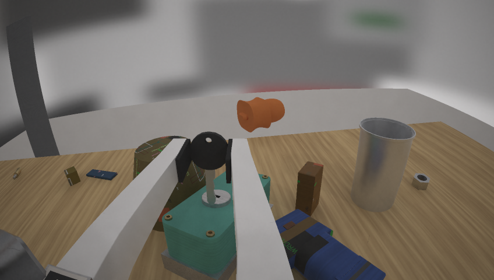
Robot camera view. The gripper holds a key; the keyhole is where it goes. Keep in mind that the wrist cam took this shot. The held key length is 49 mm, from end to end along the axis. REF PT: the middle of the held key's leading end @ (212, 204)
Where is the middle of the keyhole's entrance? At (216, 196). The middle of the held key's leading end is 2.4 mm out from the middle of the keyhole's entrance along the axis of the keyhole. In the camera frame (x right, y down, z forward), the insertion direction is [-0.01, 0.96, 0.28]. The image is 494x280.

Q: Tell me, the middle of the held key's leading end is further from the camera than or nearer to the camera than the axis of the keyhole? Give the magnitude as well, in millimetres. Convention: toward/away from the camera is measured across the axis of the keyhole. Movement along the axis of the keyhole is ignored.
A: 14.9 mm nearer
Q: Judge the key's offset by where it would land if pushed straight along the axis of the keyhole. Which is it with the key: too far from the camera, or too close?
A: Too close to the camera, 14.9 mm.
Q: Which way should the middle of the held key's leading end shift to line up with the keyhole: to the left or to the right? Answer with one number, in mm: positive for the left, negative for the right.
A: -2.9
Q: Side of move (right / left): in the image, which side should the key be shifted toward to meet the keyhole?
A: Right
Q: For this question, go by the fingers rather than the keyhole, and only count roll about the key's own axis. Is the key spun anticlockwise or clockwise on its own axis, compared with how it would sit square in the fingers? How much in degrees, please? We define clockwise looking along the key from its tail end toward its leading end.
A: Hard to tell from this view: probably between 38° clockwise and 13° anticlockwise. I'd look again from closer, or from another side.
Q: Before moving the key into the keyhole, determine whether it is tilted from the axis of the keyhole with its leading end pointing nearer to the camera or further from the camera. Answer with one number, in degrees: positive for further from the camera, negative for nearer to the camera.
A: 2
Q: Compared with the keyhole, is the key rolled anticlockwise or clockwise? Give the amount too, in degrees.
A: Unclear from this view: probably between 19° clockwise and 33° anticlockwise. I'd look again from closer, or from another side.
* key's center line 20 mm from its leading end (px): (210, 177)
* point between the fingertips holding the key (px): (209, 149)
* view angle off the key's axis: 57°
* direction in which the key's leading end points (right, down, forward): [-0.01, 0.95, 0.32]
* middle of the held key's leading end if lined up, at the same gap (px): (215, 193)
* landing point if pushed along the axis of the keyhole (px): (212, 207)
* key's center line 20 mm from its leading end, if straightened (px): (210, 177)
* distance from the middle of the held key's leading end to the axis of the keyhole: 15.2 mm
